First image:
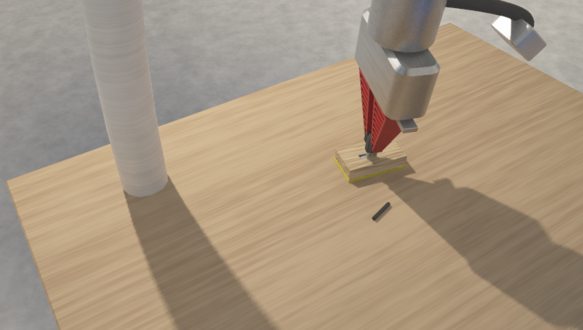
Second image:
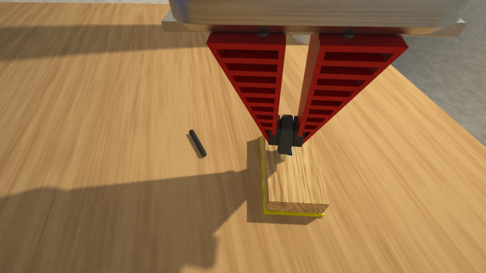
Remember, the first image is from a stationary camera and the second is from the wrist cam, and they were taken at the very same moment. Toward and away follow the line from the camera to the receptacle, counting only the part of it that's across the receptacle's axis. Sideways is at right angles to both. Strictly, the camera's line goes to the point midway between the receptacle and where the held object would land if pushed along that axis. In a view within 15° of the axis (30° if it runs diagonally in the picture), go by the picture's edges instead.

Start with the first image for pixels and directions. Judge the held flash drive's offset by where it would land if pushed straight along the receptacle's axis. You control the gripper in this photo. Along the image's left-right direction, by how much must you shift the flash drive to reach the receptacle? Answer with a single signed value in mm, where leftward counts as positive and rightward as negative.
+8 mm

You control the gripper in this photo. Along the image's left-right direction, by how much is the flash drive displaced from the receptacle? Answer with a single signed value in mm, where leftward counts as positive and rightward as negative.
-8 mm

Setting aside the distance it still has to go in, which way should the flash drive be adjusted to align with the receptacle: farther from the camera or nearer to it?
Farther
